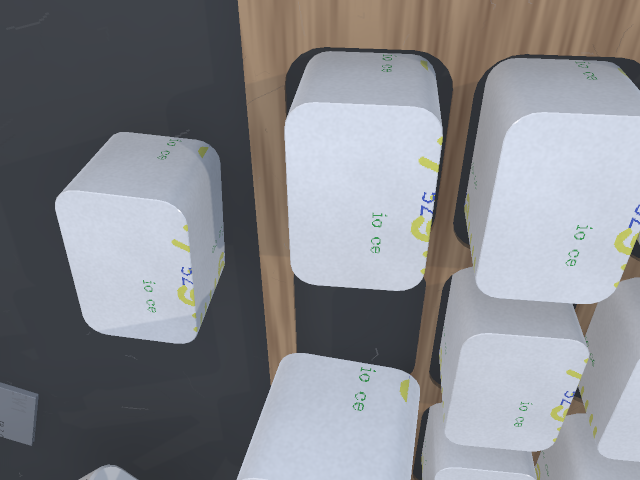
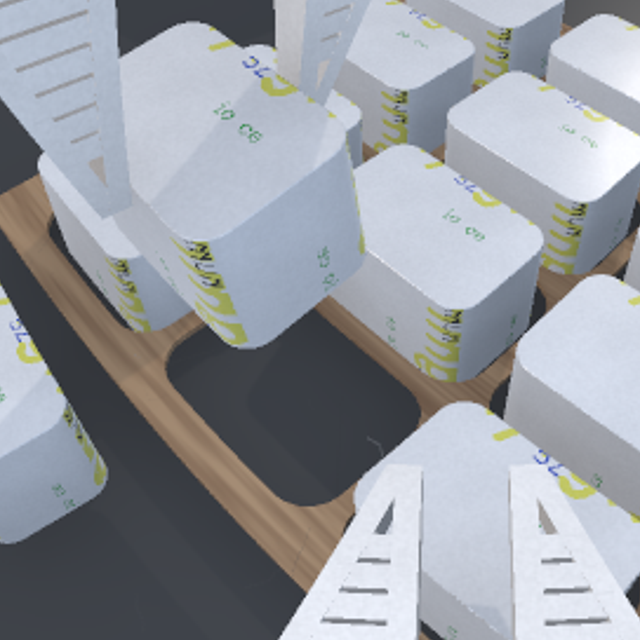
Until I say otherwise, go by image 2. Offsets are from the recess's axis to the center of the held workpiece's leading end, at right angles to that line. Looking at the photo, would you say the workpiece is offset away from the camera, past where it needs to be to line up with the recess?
Yes
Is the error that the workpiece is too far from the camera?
Yes
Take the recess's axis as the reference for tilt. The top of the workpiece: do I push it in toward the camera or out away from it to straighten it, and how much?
Out away from the camera, 3 degrees
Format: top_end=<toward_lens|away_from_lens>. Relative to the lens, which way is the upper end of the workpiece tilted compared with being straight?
top_end=toward_lens
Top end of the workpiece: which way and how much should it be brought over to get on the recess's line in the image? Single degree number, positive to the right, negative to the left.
5°
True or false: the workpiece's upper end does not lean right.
true
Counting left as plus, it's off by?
4.3 mm
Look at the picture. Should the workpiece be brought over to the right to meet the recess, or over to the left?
right
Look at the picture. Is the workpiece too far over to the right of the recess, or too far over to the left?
left
